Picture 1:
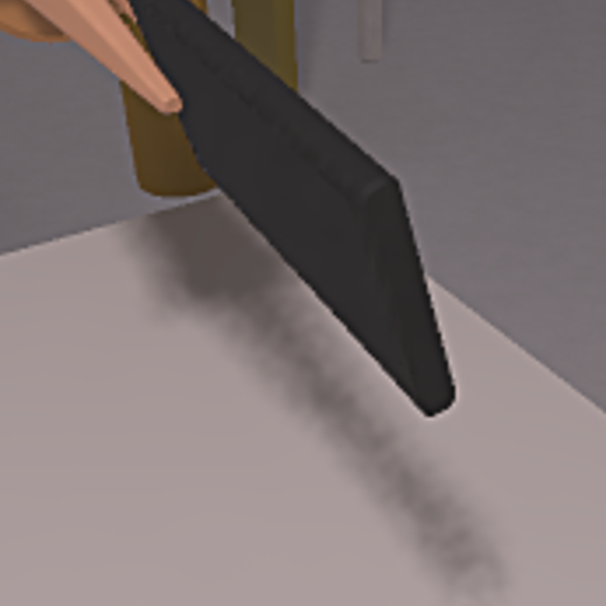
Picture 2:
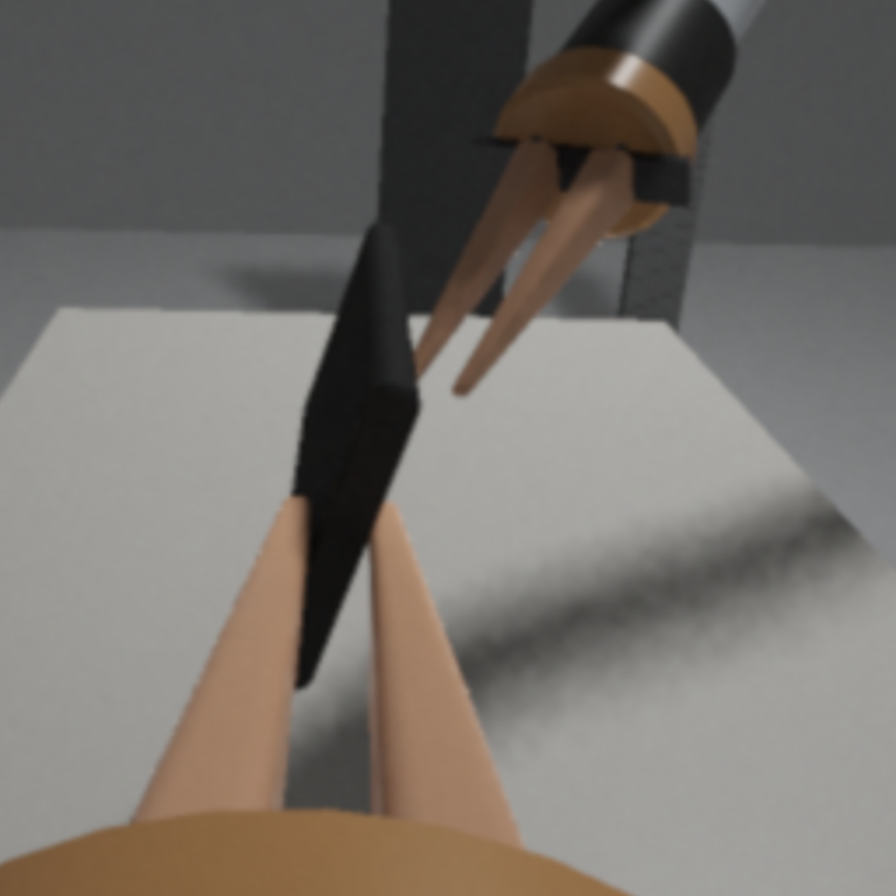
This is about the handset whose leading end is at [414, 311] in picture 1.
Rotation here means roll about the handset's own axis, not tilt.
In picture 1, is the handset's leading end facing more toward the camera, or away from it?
toward
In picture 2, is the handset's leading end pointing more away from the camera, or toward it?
away
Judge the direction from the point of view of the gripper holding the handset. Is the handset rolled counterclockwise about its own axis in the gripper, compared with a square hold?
no
